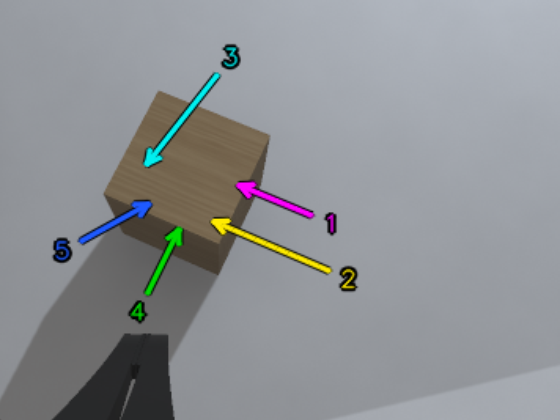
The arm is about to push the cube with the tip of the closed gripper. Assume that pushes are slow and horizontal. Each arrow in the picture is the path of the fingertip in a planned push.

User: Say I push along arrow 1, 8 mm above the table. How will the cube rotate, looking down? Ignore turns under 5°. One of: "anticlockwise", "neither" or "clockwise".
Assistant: anticlockwise
